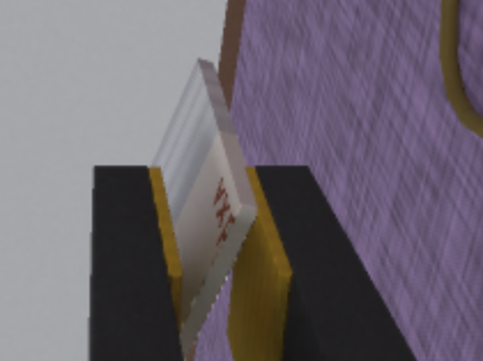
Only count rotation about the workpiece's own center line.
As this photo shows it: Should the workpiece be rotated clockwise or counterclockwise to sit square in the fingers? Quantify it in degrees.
counterclockwise, 18°
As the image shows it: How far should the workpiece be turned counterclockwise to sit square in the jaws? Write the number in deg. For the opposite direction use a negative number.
+18
